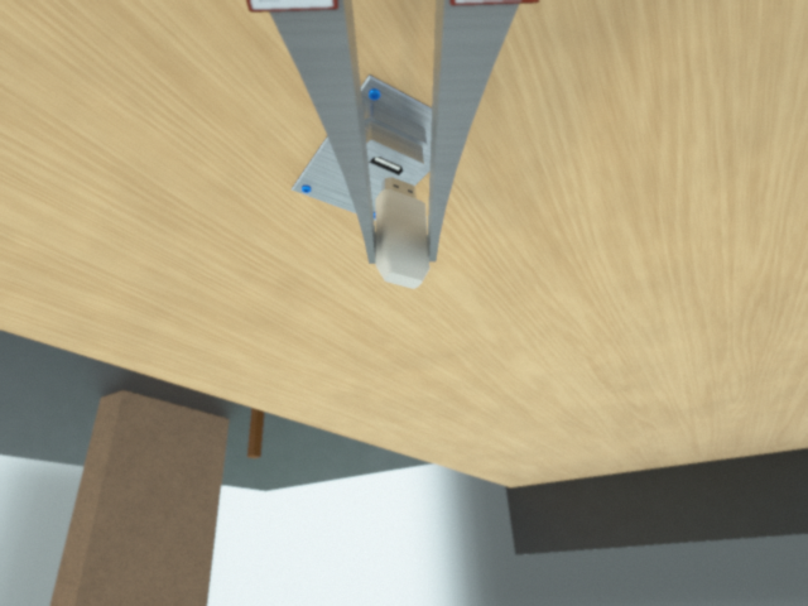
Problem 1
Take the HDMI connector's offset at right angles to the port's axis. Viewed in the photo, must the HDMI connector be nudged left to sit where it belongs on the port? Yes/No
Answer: Yes
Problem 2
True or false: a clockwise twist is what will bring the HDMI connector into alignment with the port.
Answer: True
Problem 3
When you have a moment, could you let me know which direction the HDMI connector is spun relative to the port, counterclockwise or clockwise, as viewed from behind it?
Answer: Counterclockwise
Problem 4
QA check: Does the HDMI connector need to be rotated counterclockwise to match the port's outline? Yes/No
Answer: No
